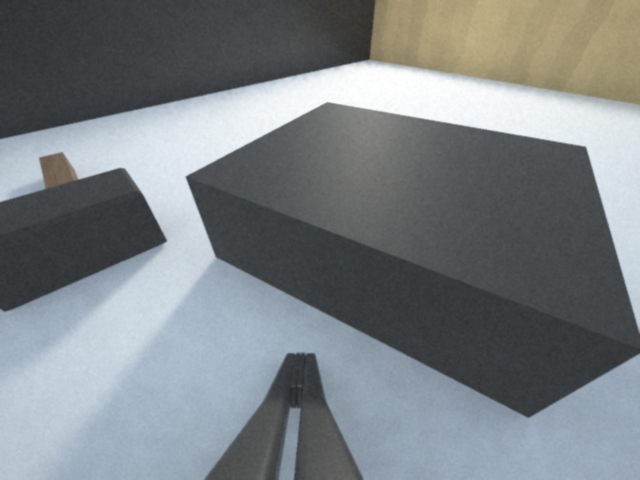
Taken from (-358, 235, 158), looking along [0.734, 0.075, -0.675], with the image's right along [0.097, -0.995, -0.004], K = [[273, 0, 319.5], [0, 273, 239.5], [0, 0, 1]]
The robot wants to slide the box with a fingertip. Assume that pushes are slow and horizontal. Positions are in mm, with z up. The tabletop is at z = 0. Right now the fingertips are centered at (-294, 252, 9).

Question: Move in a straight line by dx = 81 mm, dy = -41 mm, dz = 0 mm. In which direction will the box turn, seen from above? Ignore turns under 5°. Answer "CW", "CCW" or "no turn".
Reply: no turn

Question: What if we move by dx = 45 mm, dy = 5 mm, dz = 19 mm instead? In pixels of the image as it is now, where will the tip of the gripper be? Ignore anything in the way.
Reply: (302, 274)
